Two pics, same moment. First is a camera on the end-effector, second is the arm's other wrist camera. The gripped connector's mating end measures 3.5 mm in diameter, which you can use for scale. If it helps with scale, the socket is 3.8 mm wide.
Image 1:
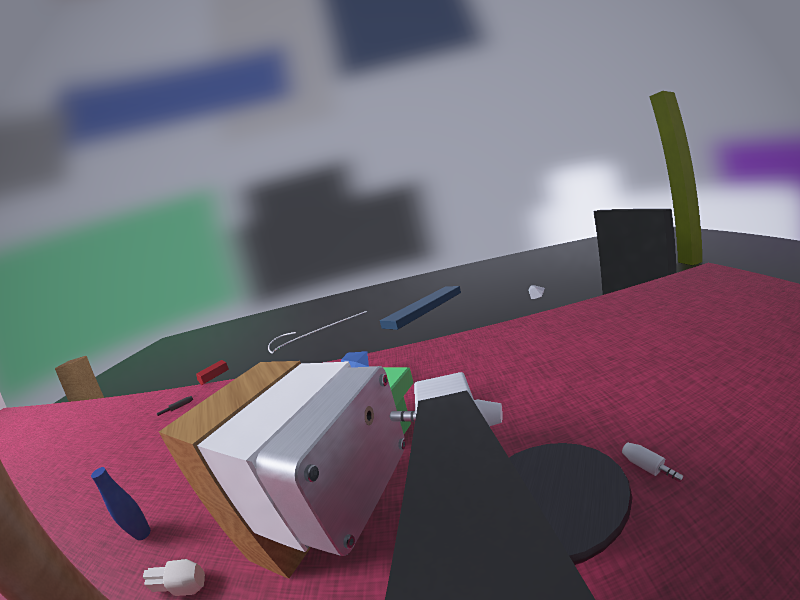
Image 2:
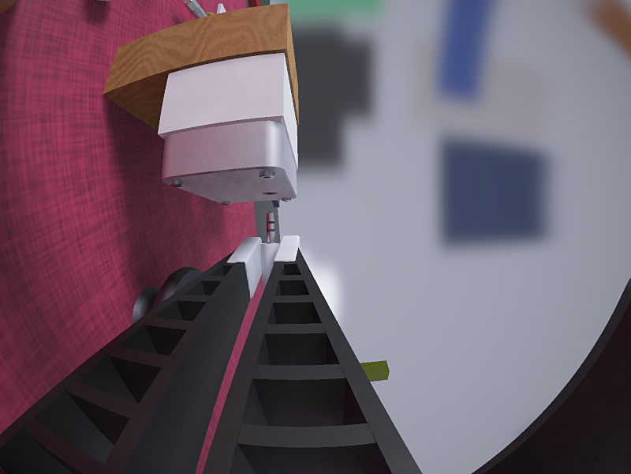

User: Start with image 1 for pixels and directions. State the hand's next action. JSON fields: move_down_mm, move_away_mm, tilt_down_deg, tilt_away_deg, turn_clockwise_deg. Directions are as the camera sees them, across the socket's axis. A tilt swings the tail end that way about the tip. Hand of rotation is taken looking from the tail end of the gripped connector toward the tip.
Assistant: {"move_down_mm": -0.1, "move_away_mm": 0.0, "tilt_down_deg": 0, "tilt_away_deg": 0, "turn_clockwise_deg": 0}
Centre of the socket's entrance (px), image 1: (369, 415)
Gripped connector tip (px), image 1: (391, 416)
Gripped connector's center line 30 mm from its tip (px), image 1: (479, 414)
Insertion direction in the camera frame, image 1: [-0.92, 0.13, 0.37]
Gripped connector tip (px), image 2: (270, 212)
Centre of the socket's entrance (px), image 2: (269, 193)
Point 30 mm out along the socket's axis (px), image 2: (272, 260)
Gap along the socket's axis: 8.5 mm
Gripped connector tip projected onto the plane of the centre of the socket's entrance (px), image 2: (269, 193)
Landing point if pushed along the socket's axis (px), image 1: (369, 415)
